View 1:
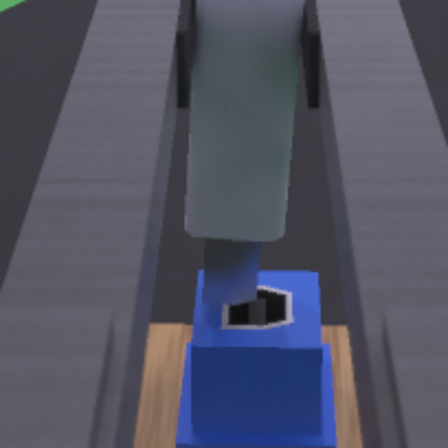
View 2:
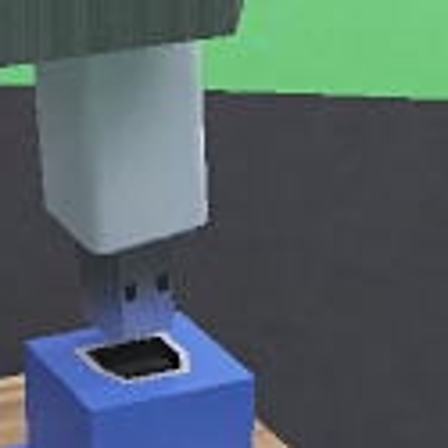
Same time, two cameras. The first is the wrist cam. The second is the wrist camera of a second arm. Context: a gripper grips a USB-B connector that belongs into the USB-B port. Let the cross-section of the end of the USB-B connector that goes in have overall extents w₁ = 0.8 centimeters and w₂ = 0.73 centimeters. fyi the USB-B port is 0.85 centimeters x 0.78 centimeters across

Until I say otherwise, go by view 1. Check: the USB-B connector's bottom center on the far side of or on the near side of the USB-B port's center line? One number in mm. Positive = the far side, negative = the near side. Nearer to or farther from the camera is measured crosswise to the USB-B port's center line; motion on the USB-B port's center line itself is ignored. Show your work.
View 1: bottom at (229, 286), USB-B port at (257, 307)
View 2: bottom at (133, 321), USB-B port at (138, 359)
Let g be the gap along the axis, d the offset away from view 1's camera, and s the offset to the right in view 1
s ≈ -3.8 mm
In view 1 it looks 2.7 mm out along the axis: 0.84 g + 0.55 d + 0.01 s = 2.7
In view 2 it looks -0.5 mm across the axis (right is positive): 0.89 d + 0.45 s = -0.5
Solving: g = 2.4 mm, d = 1.4 mm
Answer: 1.4

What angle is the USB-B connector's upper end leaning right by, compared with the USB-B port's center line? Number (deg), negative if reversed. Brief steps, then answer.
Bottom at (229, 286)
30 mm back along its center line: (242, 92)
If it were straight, that would be at (228, 81)
The difference has a component of 14.2 px right
At about 7.72 px/mm, that's 14.2 / 7.72 = 1.8 mm
Its upper end leans asin(1.8 / 30) = 3° that way, so its bottom points left
Answer: 3

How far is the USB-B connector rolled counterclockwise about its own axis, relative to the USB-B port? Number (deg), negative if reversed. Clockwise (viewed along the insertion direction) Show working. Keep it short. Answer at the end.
Across its bottom, its midline runs from (202, 284) to (256, 287)
Matched to the USB-B port, that would run from (202, 284) to (256, 288)
So it's rolled about 1° counterclockwise
Answer: 1

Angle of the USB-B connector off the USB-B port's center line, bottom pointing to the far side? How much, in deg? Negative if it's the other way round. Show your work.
If it were straight, the USB-B connector would be seen about 58° from end-on
It's seen about 52° from end-on
Its upper end leans 58 - 52 = 6° to the near side, so its bottom points to the far side
Answer: 6

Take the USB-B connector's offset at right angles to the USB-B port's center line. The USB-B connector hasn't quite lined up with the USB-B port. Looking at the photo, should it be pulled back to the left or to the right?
It should be pulled back to the right.
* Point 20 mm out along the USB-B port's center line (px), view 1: (257, 172)
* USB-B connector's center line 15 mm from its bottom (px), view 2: (124, 189)
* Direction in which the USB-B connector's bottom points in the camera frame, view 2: [0.04, 0.85, 0.52]
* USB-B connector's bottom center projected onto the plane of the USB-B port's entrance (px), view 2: (133, 341)
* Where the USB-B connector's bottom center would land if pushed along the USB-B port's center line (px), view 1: (229, 301)

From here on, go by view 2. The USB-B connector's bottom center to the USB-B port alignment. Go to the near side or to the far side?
Near side

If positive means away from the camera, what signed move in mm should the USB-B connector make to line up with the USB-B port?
-4.0 mm

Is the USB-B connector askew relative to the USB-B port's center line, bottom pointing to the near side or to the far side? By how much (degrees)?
6° to the far side

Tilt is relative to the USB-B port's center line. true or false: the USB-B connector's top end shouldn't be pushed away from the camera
false

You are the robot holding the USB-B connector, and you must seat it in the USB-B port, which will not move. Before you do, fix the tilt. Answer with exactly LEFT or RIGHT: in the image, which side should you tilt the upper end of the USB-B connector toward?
RIGHT

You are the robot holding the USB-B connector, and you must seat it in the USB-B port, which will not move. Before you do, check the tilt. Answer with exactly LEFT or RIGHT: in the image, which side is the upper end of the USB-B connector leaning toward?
LEFT
